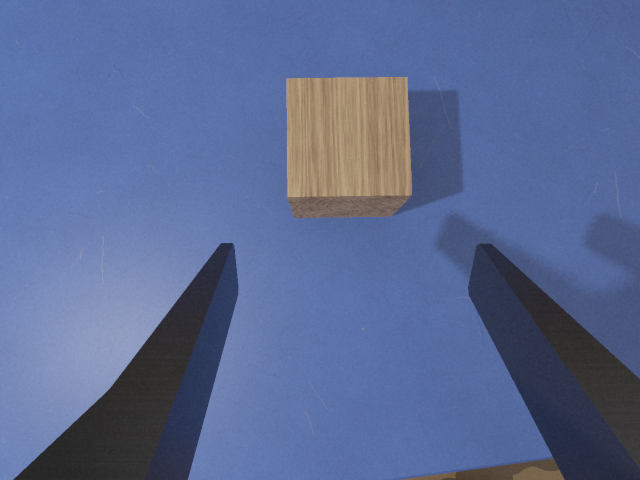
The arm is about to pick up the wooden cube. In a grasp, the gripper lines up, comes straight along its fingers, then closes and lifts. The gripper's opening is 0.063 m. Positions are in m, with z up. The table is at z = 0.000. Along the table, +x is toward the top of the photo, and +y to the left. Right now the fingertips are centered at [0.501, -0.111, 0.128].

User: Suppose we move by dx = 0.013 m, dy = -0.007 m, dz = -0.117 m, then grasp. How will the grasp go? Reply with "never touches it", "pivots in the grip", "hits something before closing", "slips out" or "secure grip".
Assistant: never touches it

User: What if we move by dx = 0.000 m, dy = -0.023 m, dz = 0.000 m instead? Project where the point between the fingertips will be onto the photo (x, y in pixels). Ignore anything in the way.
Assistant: [440, 266]

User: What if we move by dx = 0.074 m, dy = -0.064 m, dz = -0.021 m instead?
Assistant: [534, 52]

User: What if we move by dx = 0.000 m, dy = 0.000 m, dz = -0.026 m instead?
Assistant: [347, 271]
